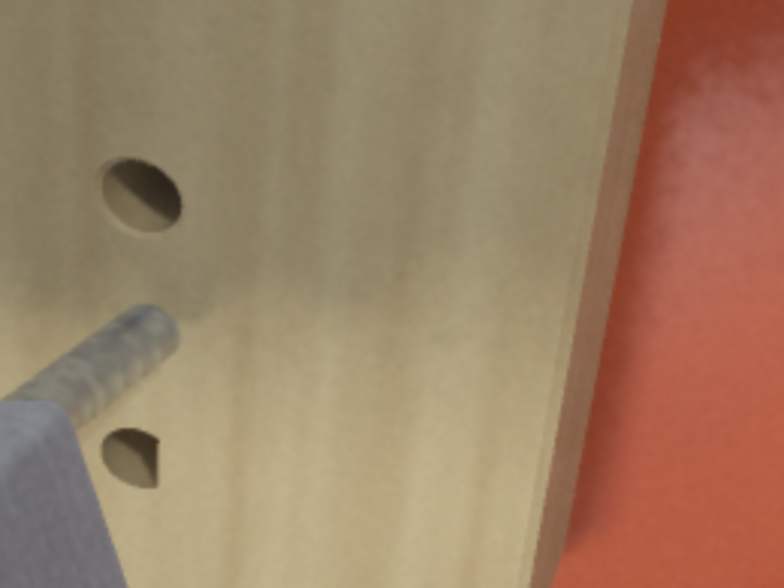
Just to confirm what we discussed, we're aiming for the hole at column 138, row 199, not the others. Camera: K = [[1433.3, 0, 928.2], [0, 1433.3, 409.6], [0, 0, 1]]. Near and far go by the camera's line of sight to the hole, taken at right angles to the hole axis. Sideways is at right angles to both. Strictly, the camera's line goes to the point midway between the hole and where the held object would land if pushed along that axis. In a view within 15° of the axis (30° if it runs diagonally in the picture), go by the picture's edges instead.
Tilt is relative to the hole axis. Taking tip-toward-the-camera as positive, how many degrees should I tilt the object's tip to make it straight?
-5.8 degrees
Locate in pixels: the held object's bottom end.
(152, 330)
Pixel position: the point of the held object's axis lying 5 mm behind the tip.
(112, 361)
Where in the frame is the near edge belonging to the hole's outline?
(163, 177)
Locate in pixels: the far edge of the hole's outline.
(114, 220)
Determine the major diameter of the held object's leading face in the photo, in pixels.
66
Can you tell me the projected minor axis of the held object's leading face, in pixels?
46
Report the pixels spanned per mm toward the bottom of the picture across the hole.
14.7
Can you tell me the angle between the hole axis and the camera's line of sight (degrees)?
35.4
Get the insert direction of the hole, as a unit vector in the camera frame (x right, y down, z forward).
[0.00, -0.50, 0.86]
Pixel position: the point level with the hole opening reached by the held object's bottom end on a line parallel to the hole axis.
(175, 307)
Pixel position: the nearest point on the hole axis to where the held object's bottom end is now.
(113, 219)
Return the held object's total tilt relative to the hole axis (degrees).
7.3
